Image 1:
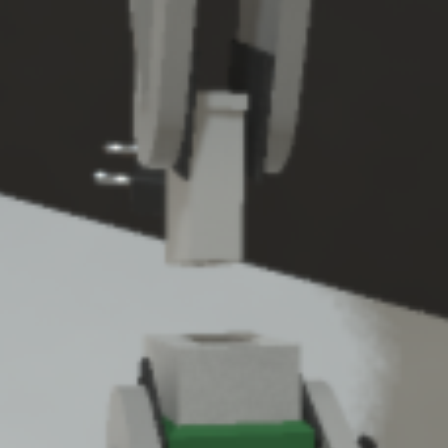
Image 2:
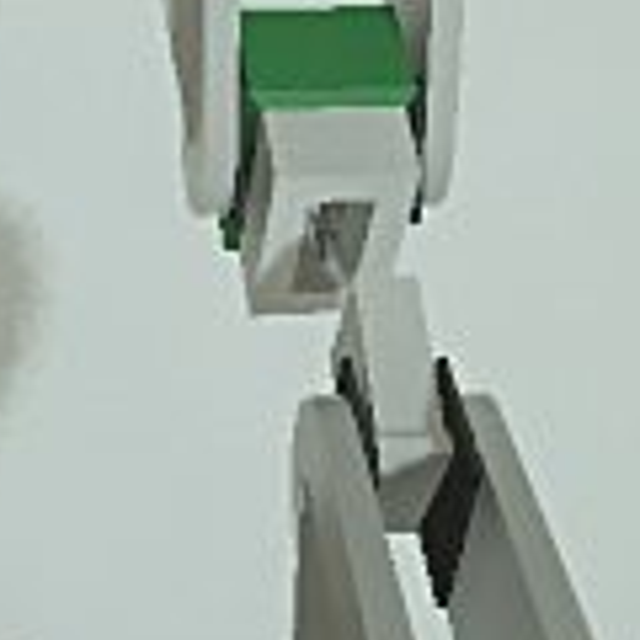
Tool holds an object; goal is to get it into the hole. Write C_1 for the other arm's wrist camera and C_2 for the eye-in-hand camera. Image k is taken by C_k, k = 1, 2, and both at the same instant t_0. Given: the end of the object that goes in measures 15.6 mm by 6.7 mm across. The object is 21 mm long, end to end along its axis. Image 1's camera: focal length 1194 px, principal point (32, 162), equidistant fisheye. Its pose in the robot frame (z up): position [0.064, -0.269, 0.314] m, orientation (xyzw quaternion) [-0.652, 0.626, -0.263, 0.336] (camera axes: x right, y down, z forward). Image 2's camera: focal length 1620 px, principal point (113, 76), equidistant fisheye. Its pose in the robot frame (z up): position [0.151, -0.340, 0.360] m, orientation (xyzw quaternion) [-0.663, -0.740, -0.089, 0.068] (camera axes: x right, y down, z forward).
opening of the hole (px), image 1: (217, 339)
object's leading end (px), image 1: (201, 264)
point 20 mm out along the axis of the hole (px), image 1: (216, 188)
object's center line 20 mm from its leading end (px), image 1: (204, 113)
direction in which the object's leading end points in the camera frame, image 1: [-0.04, 0.99, -0.12]
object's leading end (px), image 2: (371, 314)
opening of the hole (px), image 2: (332, 248)
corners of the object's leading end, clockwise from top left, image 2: (353, 272), (417, 271), (388, 353), (328, 354)
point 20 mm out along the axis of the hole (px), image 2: (363, 403)
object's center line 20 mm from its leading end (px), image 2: (396, 484)
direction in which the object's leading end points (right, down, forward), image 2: [-0.04, -0.75, 0.66]
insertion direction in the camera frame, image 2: [-0.08, -0.72, 0.69]
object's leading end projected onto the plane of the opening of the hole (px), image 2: (355, 239)
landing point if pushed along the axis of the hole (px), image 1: (201, 340)
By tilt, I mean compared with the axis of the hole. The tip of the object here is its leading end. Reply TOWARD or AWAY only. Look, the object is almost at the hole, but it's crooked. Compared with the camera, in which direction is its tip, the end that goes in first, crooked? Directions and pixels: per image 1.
TOWARD
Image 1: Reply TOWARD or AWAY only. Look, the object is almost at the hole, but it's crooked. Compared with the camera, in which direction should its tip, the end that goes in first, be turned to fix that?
AWAY
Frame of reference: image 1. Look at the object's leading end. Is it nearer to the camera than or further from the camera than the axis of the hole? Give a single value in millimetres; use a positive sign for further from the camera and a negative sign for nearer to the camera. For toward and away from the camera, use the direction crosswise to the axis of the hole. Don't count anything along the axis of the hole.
-1.8
